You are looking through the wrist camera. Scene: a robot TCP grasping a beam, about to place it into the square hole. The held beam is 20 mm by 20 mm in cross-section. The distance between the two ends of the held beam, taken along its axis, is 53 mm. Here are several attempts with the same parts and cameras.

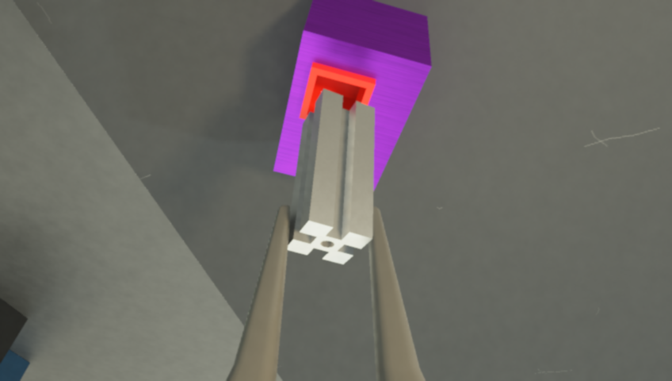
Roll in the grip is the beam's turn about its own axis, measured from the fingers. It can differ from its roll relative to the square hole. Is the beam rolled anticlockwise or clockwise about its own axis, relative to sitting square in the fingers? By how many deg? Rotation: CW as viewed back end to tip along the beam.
23.4° clockwise
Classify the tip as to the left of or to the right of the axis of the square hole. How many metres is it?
0.002 m right
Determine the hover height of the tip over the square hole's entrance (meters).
0.022

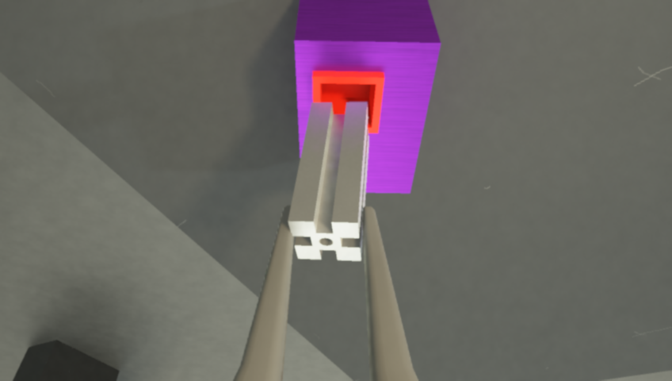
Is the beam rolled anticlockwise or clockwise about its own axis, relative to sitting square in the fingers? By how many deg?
6.1° anticlockwise
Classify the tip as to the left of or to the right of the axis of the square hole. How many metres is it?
0.002 m left
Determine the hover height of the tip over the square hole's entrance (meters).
0.009

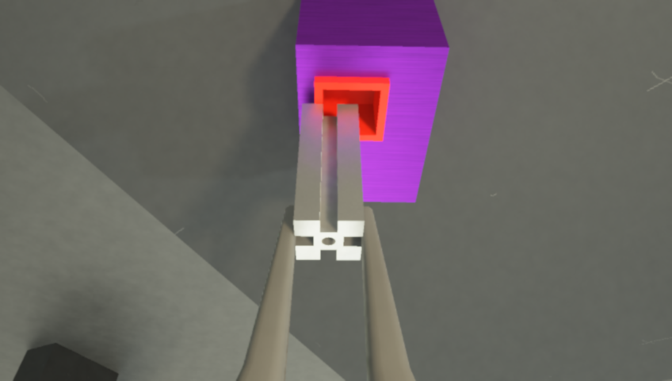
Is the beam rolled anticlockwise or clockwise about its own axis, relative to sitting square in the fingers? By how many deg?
0.0°
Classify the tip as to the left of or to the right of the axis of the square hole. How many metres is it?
0.008 m left
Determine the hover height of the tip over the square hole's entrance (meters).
0.000

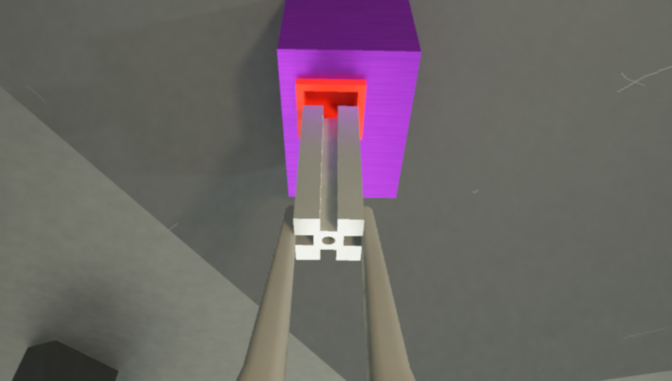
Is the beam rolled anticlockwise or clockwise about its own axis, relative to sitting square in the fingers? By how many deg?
0.0°
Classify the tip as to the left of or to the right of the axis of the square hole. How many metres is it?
0.000 m
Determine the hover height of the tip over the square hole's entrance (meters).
0.009

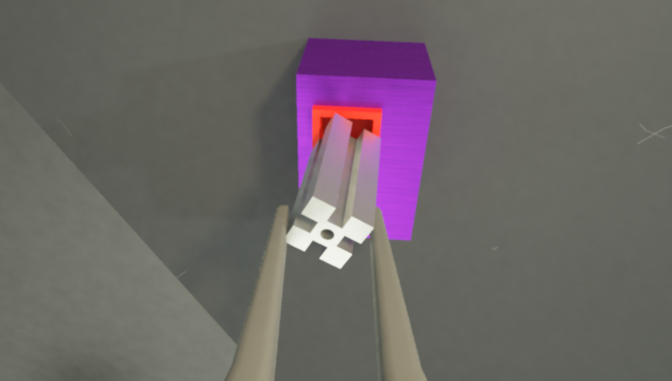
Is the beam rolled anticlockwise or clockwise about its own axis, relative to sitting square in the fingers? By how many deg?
27.6° clockwise
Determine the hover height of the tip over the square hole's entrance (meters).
0.002

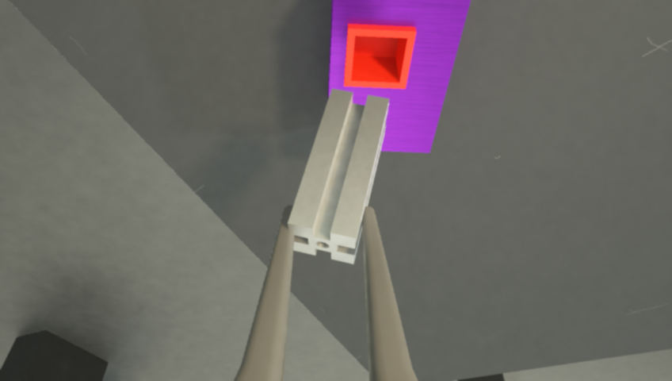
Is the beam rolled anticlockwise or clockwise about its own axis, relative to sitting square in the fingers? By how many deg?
1.5° anticlockwise
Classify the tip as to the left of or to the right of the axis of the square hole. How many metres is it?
0.009 m left
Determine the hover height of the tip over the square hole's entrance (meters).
0.032

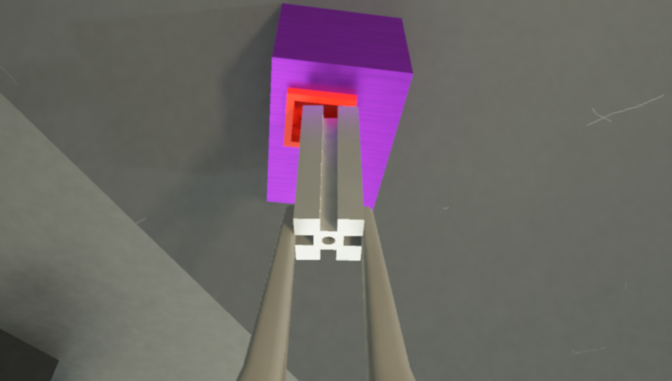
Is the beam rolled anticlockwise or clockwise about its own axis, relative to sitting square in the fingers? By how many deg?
0.0°
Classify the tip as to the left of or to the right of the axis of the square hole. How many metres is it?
0.005 m right
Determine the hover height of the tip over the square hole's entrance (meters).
0.006

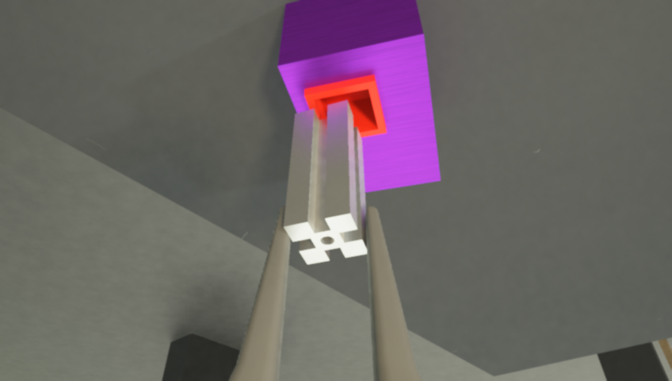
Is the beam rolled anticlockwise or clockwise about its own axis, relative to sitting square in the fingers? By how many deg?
18.8° anticlockwise
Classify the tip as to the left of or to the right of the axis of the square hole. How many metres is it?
0.007 m left
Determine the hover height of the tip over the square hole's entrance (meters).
0.005
